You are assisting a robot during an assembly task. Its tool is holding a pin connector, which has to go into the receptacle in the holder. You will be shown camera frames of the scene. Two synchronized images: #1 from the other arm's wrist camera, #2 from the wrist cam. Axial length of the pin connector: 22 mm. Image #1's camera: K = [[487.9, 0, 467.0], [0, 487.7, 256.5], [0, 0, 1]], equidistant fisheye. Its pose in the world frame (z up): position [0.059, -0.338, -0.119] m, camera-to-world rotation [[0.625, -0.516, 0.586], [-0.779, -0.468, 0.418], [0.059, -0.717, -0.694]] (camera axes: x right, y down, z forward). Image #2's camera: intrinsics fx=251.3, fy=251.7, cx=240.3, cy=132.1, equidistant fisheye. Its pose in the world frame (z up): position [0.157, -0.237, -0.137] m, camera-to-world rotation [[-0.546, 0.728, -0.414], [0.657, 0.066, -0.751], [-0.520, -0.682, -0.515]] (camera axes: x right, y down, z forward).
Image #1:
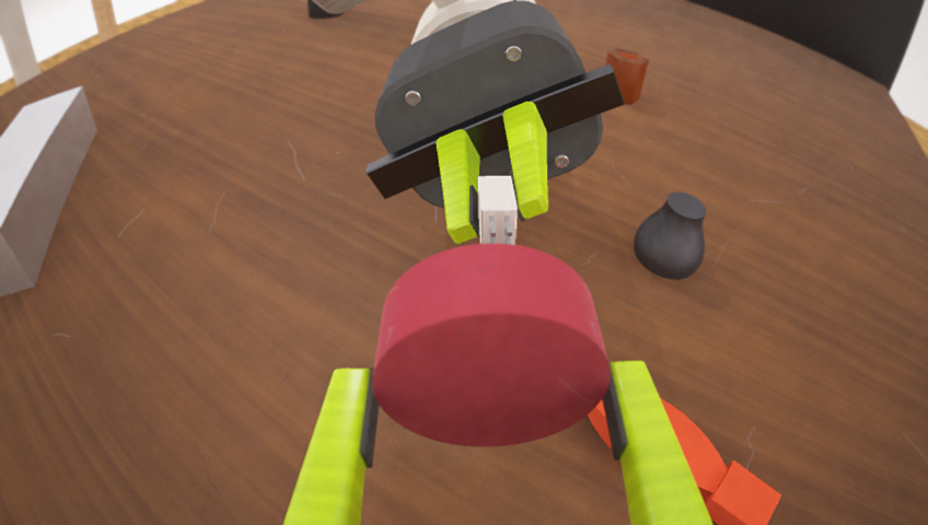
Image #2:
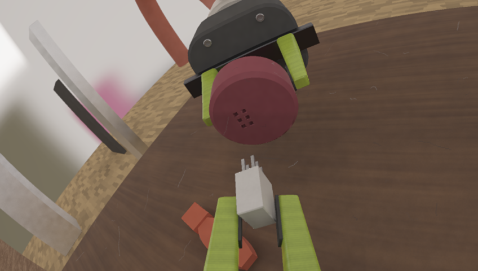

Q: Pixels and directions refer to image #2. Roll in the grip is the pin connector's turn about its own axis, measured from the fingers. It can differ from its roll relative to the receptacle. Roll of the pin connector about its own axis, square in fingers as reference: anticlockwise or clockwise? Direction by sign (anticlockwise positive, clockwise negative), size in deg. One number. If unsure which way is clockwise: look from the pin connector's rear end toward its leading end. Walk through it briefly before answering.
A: Across its leading end, its midline runs from (246, 166) to (258, 161)
Square in the fingers, that would run from (245, 164) to (258, 163)
So it's rolled about 25° anticlockwise
Answer: 25
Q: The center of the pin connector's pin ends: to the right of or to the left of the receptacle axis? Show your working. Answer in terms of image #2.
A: Leading end at (252, 164), receptacle at (243, 119)
Gap along the axis ≈ 23.2 mm
Pushed straight in, it lands at (249, 122)
Its miss has a component of 5.3 px to the right
Scale that way ≈ 2.41 px/mm
Offset = 5.3 / 2.41 = 2.2 mm
Answer: right
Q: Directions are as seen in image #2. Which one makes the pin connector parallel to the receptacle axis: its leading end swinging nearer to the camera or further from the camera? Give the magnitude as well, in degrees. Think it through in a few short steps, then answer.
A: If it were straight, the pin connector would be seen about 48° from end-on
It's seen about 49° from end-on
Its rear end leans 49 - 48 = 1° further from the camera, so its leading end points nearer to the camera
Answer: further, 1°
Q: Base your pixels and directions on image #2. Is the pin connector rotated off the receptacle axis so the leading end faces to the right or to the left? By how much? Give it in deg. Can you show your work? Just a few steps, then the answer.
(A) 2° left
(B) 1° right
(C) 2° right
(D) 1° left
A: Leading end at (252, 164)
20 mm back along its center line: (257, 214)
If it were straight, that would be at (255, 213)
The difference has a component of 1.9 px to the right
At about 3.37 px/mm, that's 1.9 / 3.37 = 0.6 mm
Its rear end leans asin(0.6 / 20) = 2° that way, so its leading end points to the left
Answer: A
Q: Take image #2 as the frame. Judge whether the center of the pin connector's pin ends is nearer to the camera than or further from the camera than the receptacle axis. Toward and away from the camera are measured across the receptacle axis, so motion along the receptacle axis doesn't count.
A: further
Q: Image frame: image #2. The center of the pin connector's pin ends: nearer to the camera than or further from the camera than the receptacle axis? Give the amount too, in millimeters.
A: further, 2.1 mm
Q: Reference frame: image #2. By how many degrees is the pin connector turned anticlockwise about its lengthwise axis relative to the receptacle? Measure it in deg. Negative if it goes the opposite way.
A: 0
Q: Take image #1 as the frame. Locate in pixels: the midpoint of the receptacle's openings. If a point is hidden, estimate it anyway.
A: (515, 318)
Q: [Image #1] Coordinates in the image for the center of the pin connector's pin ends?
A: (501, 247)
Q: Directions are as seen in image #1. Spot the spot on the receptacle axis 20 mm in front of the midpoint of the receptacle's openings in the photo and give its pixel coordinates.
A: (508, 246)
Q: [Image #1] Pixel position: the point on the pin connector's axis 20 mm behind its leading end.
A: (494, 198)
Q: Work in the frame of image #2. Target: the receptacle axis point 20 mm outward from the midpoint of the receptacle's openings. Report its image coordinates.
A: (245, 153)
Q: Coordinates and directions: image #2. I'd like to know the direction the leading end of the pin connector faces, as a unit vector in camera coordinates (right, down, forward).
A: [-0.05, -0.66, 0.75]
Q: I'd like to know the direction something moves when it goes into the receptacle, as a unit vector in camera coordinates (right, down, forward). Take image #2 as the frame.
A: [-0.02, -0.65, 0.76]
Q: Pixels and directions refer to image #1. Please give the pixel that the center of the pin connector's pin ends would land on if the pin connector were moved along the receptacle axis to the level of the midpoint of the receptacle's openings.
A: (508, 328)
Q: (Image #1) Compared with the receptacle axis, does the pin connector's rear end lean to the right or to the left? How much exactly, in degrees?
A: left, 1°
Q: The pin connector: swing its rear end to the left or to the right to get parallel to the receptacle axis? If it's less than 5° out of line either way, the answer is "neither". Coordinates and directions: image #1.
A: neither
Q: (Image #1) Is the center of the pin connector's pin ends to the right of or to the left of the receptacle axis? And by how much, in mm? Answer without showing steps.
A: left, 1.5 mm
